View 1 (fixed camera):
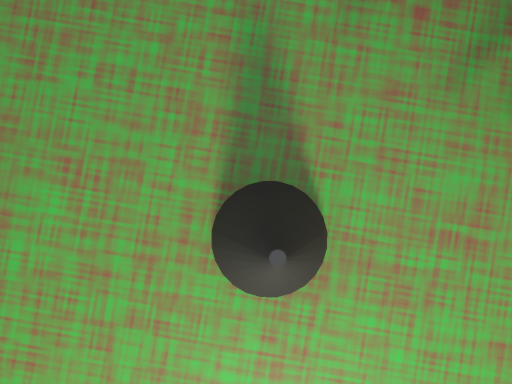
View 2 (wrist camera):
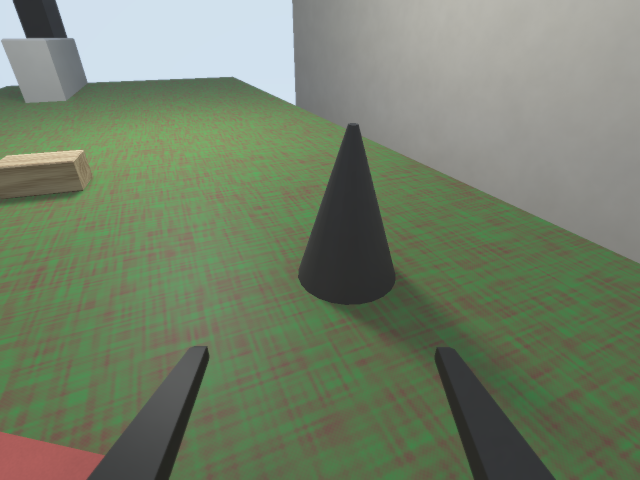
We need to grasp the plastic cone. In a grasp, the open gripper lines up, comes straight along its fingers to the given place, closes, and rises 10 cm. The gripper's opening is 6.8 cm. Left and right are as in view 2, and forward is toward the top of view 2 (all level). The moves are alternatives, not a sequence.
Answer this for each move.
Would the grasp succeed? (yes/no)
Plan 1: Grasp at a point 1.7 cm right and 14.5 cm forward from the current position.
yes
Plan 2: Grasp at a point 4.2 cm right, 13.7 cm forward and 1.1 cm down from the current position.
no
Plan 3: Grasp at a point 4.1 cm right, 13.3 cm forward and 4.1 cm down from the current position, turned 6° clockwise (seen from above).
no
